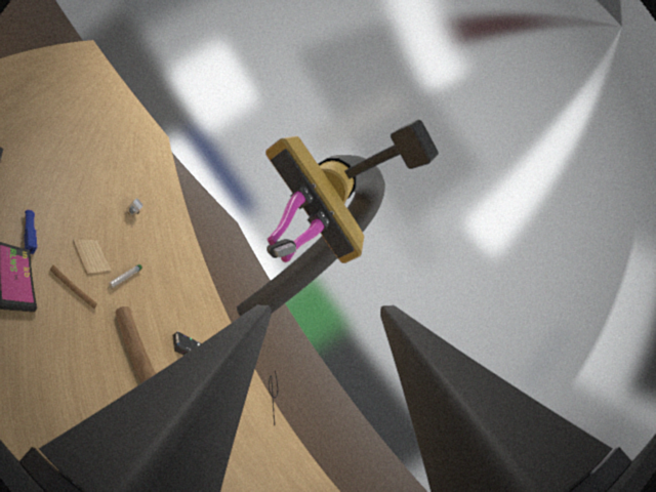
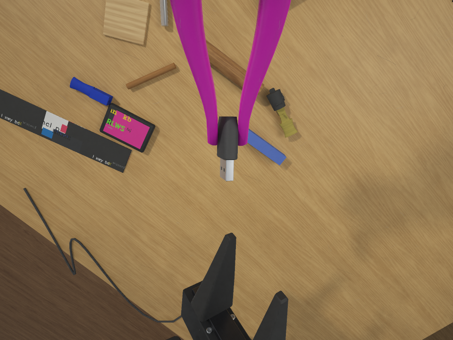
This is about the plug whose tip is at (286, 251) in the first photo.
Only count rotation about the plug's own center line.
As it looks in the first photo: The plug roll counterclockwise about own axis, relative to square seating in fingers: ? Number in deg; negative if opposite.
-18

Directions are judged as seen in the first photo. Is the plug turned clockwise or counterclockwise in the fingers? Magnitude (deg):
Clockwise, 18°

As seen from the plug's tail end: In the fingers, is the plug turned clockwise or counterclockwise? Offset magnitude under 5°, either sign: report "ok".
Counterclockwise
